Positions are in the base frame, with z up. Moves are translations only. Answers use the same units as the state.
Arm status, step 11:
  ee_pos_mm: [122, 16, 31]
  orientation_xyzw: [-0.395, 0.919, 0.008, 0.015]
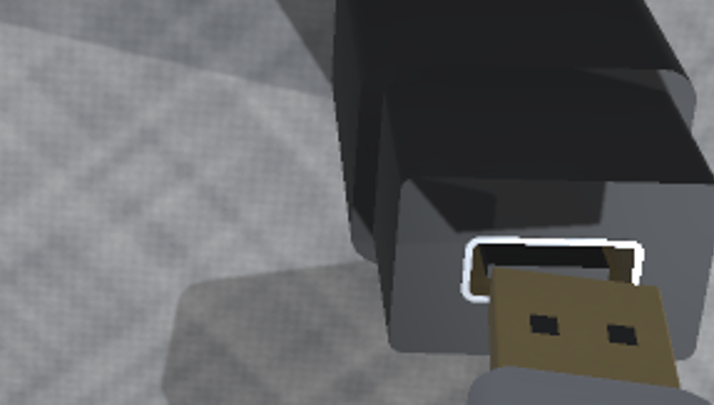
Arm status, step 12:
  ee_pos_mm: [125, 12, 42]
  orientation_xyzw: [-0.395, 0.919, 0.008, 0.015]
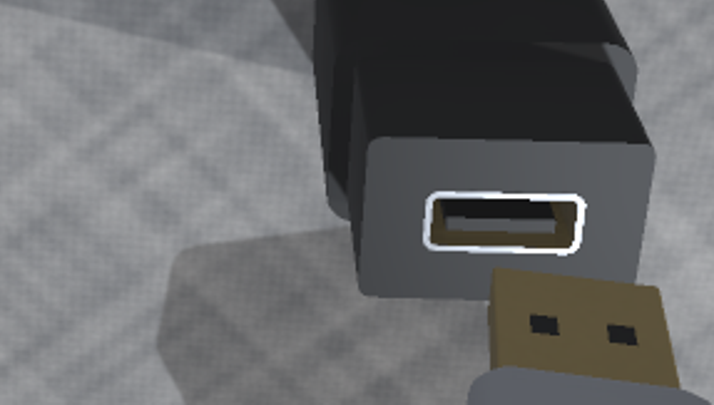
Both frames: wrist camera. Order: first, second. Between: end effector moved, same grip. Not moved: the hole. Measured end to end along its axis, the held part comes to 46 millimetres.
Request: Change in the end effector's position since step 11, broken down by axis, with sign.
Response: [3, -4, 11]
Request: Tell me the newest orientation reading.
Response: [-0.395, 0.919, 0.008, 0.015]
